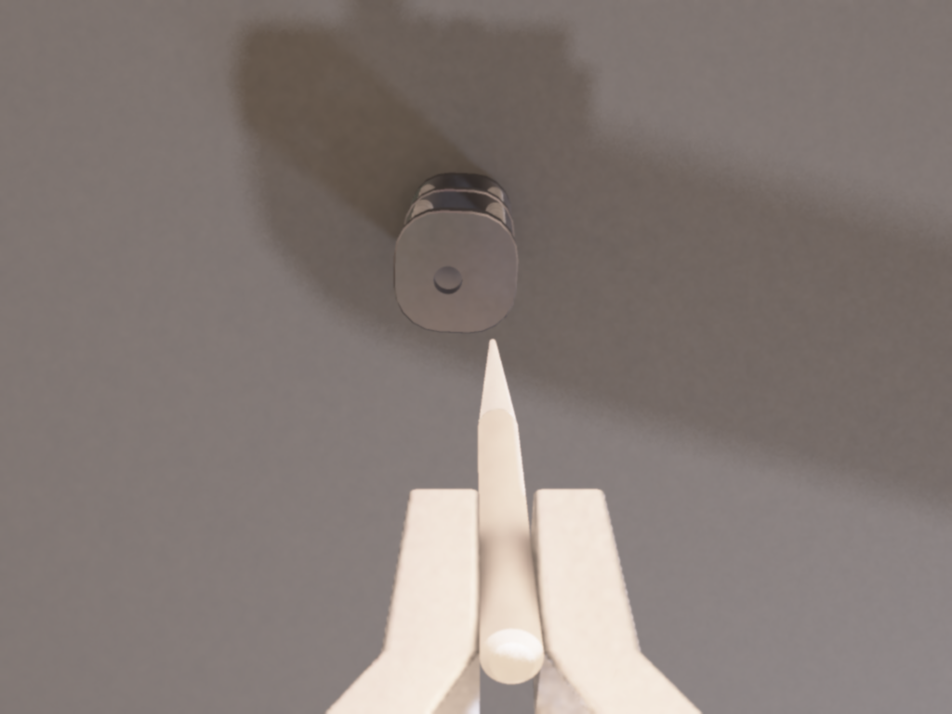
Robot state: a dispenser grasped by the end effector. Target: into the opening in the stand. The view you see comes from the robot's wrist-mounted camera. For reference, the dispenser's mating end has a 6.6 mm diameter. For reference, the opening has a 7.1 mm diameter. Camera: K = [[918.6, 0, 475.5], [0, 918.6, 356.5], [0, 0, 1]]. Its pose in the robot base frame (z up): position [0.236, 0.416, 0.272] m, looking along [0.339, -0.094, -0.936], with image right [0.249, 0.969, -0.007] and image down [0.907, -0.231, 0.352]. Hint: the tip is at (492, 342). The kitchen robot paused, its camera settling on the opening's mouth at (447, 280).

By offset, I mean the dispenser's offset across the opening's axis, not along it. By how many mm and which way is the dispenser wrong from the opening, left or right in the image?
11.2 mm right
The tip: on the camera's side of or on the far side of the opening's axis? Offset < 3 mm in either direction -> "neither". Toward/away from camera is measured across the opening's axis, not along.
far side
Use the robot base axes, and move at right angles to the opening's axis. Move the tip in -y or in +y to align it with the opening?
-y
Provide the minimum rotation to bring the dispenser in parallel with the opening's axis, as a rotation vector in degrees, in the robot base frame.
[1, 3, 0]
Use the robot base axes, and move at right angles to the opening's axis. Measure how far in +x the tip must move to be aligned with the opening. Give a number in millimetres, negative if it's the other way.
-11.5
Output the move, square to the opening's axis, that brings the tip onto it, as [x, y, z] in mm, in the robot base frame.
[-11.5, -8.2, 0.0]
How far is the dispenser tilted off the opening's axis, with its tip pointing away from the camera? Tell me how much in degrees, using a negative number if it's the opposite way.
3
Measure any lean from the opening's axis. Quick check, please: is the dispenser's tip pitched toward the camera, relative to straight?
No
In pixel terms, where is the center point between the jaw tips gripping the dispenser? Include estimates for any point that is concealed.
(504, 534)
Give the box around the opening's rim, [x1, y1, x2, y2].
[433, 266, 462, 294]
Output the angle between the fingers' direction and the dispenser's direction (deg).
28 degrees
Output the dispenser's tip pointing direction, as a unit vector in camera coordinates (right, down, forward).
[0.00, -0.30, 0.95]
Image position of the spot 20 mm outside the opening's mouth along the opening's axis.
(444, 304)
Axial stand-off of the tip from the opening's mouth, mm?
19.4 mm
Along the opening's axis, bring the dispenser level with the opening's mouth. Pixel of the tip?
(491, 315)
